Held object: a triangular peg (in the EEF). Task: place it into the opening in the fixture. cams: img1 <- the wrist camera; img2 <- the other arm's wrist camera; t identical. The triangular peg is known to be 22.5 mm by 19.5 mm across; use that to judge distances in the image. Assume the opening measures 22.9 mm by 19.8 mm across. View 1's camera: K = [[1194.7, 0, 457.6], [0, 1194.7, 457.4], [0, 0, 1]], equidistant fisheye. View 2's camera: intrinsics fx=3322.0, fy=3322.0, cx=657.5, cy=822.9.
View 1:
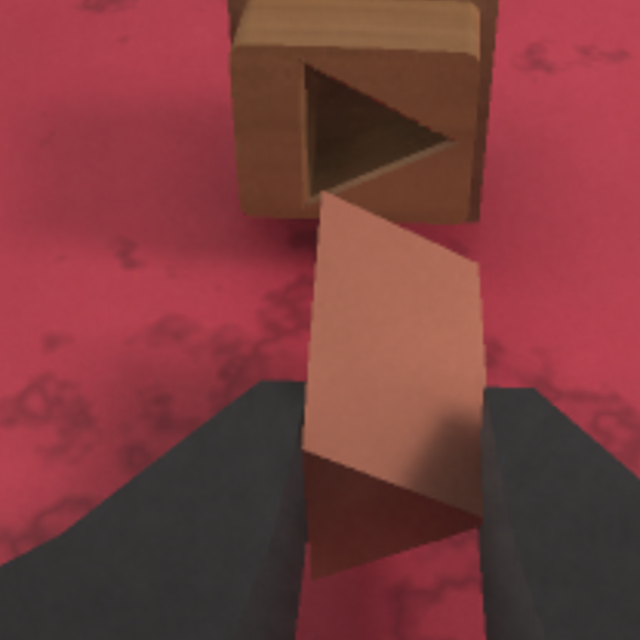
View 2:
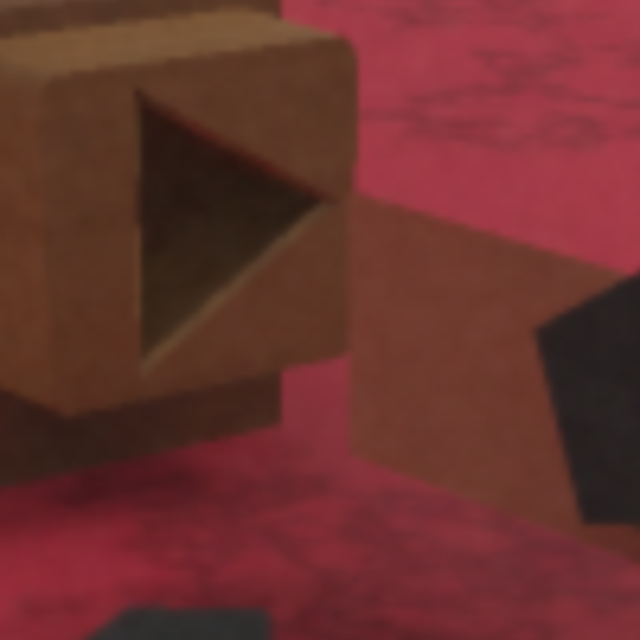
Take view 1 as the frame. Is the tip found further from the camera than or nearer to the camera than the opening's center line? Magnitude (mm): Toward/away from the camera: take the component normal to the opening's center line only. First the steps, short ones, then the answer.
View 1: tip at (375, 261), opening at (353, 138)
View 2: tip at (407, 311), opening at (206, 223)
Let g be the gap along the axis, d the offset away from view 1's camera, and s the offset to the right in view 1
s ≈ 4.7 mm
In view 1 it looks 15.1 mm out along the axis: 0.58 g + 0.82 d - 0.02 s = 15.1
In view 2 it looks 1.3 mm across the axis (down is positive): 0.95 d - 0.33 s = 1.3
Solving: g = 22.0 mm, d = 3.0 mm
Final answer: further, 3.0 mm

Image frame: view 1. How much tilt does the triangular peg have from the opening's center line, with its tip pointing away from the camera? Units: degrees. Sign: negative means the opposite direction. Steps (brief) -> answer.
If it were straight, the triangular peg would be seen about 41° from end-on
It's seen about 41° from end-on
Its back end leans 41 - 41 = 0°
Final answer: 0

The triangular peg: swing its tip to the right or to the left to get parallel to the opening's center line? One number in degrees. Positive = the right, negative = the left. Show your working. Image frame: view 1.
Tip at (375, 261)
30 mm back along its center line: (371, 442)
If it were straight, that would be at (359, 442)
The difference has a component of 11.6 px to the right
At about 9.18 px/mm, that's 11.6 / 9.18 = 1.3 mm
Its back end leans asin(1.3 / 30) = 2° that way, so its tip points to the left
Final answer: 2

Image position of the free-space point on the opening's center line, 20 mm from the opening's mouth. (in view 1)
(341, 228)

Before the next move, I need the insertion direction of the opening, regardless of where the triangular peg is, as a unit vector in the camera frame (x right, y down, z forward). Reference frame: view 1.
[0.01, -0.77, 0.64]

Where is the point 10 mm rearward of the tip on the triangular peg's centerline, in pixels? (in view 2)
(488, 338)

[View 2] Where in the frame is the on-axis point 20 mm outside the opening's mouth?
(349, 274)

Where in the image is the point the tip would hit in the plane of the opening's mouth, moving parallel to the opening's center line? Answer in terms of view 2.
(247, 254)

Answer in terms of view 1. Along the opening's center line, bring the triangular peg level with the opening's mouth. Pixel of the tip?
(385, 159)
